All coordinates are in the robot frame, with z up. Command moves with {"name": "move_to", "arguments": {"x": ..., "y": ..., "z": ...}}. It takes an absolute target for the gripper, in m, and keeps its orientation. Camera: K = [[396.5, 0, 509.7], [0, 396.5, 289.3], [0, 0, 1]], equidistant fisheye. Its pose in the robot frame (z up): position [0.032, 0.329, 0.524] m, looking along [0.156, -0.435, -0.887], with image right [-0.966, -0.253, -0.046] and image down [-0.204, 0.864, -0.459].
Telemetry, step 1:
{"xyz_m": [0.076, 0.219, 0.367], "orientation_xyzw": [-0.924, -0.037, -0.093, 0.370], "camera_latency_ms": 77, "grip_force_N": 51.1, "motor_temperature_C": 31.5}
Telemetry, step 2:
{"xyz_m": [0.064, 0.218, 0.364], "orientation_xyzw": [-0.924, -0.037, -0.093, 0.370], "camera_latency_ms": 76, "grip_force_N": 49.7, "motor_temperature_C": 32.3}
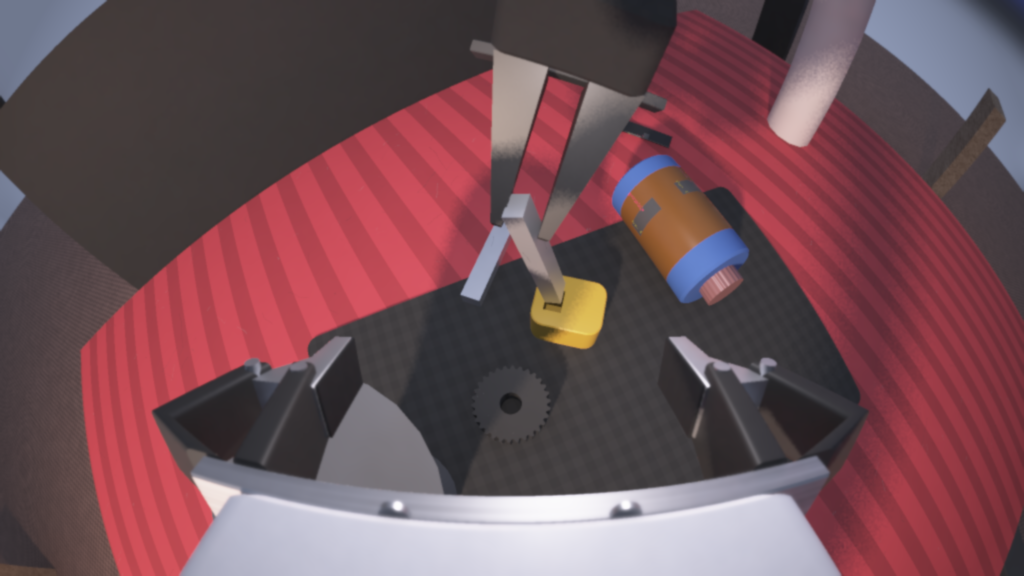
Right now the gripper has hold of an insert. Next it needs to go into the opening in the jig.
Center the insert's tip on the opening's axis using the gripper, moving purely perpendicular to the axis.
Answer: {"name": "move_to", "arguments": {"x": 0.064, "y": 0.219, "z": 0.364}}
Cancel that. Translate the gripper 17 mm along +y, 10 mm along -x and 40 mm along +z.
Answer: {"name": "move_to", "arguments": {"x": 0.054, "y": 0.235, "z": 0.404}}
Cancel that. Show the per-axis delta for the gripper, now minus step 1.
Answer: [-0.012, -0.001, -0.003]
